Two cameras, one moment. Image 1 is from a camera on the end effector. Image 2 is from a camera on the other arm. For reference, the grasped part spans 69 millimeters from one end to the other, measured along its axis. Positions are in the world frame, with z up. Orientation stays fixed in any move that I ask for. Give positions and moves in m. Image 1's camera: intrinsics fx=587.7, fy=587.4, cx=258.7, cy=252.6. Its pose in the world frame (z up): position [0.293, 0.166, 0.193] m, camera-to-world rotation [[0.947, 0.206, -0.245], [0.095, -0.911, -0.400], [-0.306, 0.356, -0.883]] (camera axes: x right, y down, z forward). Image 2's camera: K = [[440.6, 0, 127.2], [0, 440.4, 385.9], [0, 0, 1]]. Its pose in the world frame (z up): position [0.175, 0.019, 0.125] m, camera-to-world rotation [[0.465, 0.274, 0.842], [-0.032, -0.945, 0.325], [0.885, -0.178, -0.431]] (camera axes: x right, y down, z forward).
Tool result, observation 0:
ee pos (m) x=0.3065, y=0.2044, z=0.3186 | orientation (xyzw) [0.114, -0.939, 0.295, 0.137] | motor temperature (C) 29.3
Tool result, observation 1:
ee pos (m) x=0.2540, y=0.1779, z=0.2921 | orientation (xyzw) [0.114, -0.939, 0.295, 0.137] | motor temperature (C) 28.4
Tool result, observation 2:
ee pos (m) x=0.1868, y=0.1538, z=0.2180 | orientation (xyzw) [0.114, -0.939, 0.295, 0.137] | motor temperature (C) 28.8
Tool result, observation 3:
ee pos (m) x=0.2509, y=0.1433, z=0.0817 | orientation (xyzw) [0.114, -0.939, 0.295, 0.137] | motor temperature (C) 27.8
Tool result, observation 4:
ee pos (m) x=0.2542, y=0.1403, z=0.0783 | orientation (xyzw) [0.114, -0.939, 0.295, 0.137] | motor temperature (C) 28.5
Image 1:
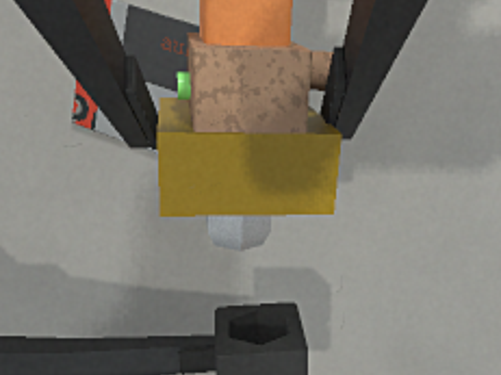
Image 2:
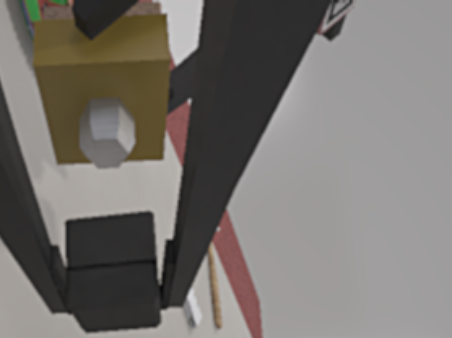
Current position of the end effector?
x=0.2542, y=0.1403, z=0.0783

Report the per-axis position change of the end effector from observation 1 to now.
x=0.0002, y=-0.0376, z=-0.2138

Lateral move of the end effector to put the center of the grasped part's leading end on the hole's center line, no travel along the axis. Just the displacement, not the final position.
x=0.0035, y=0.0005, z=-0.0011
